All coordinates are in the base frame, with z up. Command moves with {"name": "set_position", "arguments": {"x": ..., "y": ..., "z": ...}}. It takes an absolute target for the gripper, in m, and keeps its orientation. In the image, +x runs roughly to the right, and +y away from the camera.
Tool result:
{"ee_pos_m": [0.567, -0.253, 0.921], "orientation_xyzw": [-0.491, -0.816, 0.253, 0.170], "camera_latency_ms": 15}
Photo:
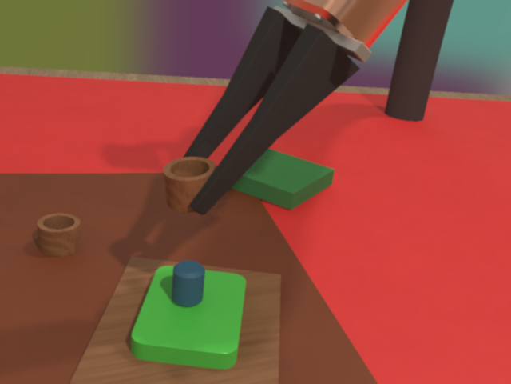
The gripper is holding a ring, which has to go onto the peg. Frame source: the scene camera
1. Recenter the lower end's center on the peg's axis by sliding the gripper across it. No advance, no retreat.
{"name": "set_position", "arguments": {"x": 0.568, "y": -0.253, "z": 0.921}}
